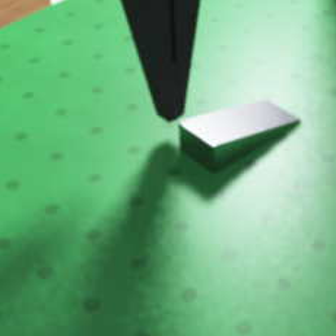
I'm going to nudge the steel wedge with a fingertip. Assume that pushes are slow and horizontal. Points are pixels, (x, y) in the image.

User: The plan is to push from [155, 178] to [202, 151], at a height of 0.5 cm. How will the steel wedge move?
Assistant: It slides along with almost no turn.
